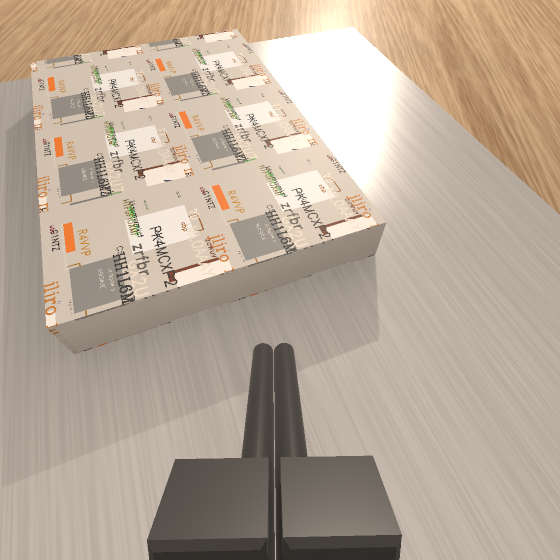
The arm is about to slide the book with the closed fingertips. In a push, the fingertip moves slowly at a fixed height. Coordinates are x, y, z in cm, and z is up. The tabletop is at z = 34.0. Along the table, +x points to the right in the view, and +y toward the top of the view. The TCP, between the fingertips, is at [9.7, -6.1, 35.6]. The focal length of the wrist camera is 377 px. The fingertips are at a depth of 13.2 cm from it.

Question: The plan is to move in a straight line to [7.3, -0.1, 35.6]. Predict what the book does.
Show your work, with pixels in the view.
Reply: The push goes from [273, 368] to [218, 239].
In the view, it goes mostly up.
The center of mass is at [178, 145]. Projected to the push's height, it's at [177, 138].
The push's line passes through the center of mass.
Pushing up, through the center of mass, slides it with almost no turn.
Answer: It slides along with almost no turn.
